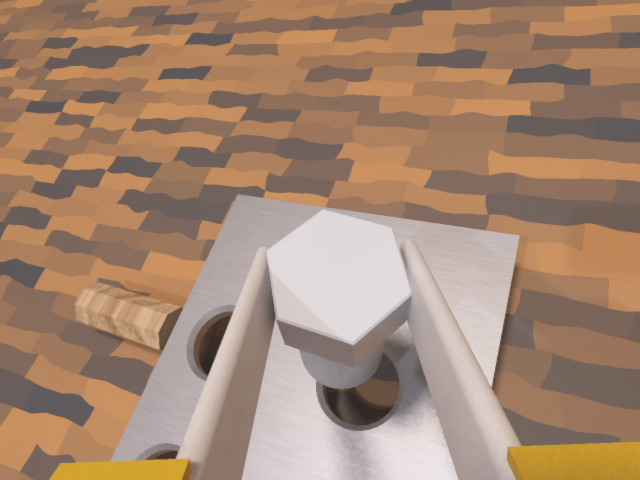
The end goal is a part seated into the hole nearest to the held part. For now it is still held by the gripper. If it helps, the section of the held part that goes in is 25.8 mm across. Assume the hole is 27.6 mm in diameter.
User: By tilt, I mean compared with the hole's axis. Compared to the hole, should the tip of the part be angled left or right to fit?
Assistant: Right.
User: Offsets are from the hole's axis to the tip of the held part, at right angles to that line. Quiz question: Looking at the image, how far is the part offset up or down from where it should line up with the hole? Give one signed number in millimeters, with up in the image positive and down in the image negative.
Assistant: +5 mm
